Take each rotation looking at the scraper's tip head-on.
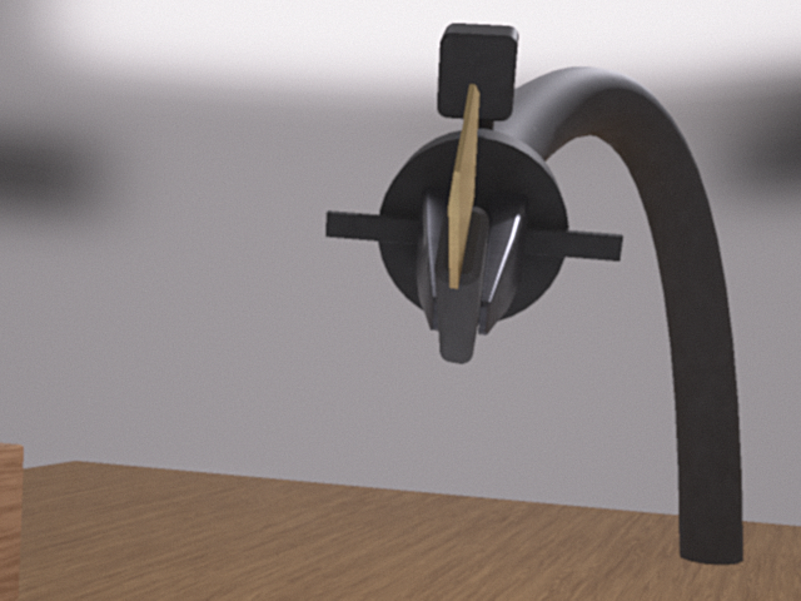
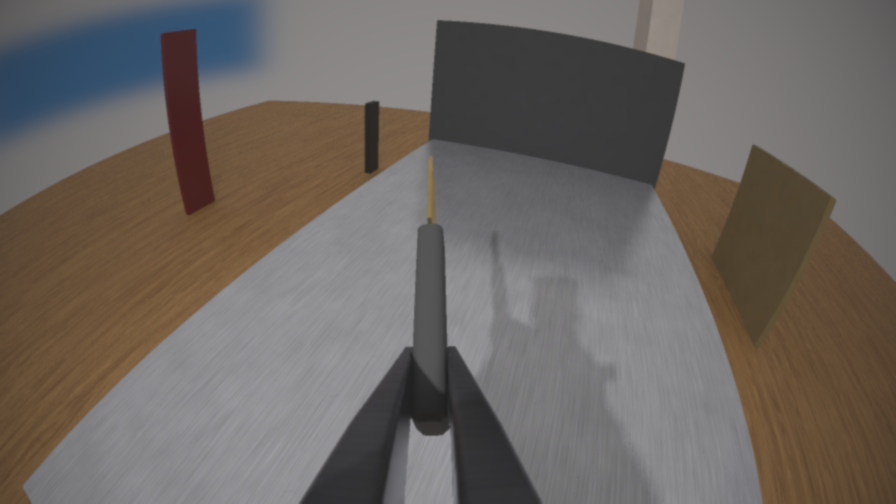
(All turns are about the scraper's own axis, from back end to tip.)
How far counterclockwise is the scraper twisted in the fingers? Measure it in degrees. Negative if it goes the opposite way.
-4
